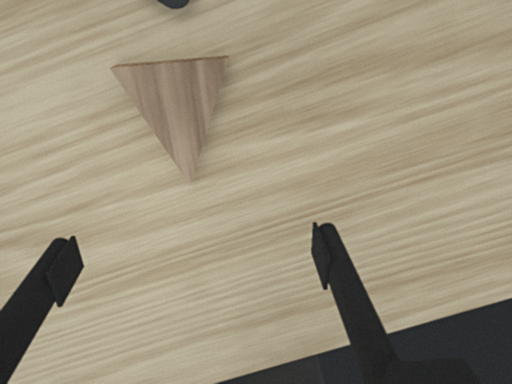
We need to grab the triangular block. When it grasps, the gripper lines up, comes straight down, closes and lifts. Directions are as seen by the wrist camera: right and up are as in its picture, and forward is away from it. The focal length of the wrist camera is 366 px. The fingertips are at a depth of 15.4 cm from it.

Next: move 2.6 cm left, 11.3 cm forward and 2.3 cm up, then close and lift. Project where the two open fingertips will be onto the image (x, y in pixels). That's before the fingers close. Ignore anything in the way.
(119, 193) and (253, 186)

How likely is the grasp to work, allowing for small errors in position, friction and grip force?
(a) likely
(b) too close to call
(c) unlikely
b

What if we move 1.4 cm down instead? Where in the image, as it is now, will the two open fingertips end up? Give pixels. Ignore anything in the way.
(80, 285) and (311, 270)

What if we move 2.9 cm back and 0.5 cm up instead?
(39, 250) and (324, 234)

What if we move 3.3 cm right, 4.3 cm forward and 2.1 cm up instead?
(181, 199) and (360, 189)

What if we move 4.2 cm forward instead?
(118, 238) and (299, 228)
